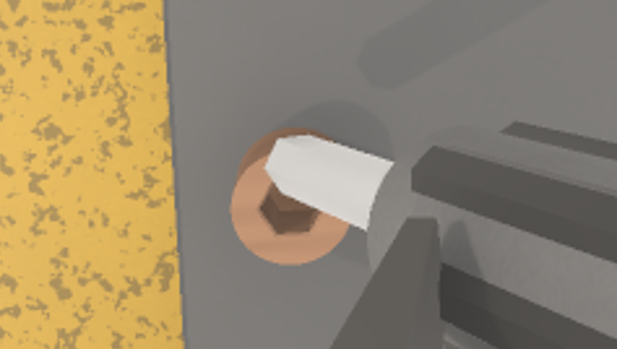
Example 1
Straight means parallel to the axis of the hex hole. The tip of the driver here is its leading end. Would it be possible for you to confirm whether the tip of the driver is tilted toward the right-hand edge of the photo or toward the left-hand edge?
It is tilted toward the left-hand edge.
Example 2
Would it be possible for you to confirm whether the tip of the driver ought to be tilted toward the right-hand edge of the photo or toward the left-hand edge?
It ought to be tilted toward the right-hand edge.
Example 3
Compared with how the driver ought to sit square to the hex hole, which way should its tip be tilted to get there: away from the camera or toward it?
Toward it
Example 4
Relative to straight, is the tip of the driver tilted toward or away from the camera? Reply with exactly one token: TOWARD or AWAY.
AWAY
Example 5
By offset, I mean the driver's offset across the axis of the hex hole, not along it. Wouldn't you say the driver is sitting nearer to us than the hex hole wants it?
Yes
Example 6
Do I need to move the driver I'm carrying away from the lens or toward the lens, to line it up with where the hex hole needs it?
I need to move it away from the lens.
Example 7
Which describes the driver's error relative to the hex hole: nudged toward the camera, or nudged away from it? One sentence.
It's nudged toward the camera.
